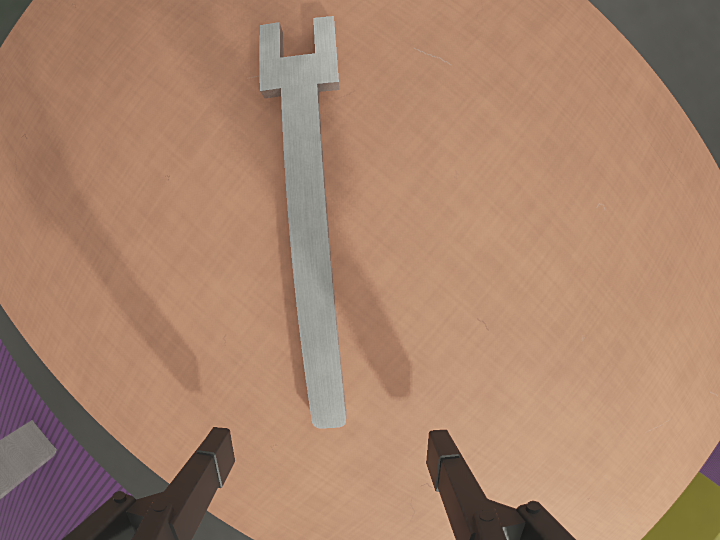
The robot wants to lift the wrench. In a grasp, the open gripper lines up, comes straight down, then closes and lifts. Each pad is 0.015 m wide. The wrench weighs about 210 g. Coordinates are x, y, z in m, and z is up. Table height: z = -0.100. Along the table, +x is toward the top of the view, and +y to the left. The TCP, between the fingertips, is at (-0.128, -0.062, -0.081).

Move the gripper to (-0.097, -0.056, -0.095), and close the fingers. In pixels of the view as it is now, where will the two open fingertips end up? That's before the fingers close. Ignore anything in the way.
(221, 366) and (411, 368)

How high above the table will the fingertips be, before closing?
0.005 m

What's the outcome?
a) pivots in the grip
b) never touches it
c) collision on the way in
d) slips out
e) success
e

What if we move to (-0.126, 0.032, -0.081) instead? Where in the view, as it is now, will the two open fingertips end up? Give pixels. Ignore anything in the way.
(71, 412) and (207, 438)

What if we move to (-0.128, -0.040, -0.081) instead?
(188, 440) and (376, 450)
